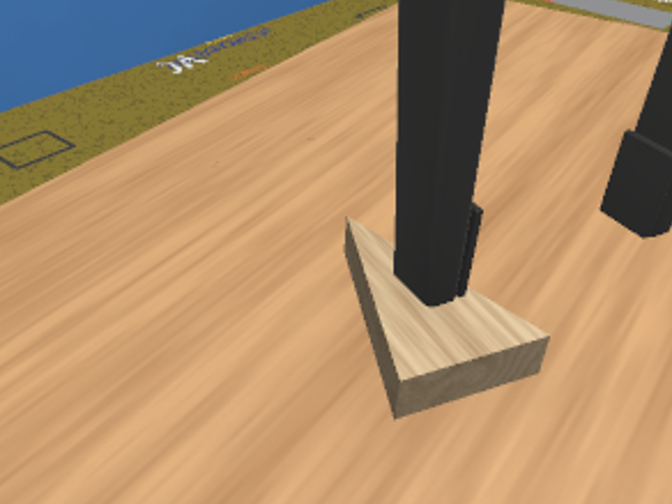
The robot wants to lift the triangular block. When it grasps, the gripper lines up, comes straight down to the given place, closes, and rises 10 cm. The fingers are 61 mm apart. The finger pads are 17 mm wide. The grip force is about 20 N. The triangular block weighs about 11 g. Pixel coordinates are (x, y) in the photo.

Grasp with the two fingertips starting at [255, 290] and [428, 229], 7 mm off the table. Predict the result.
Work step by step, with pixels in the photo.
Way in: clear.
The fingers overlap it by 5 mm from their tips.
Width at the pads: 11 mm
Once gripped, the pads press on it about 15° from head-on.
Weight: about 11 g
Center of mass: [424, 321], 33 mm horizontally from the middle of where it's gripped
The pads can hold that.
Answer: It's held firmly, and lifts cleanly.
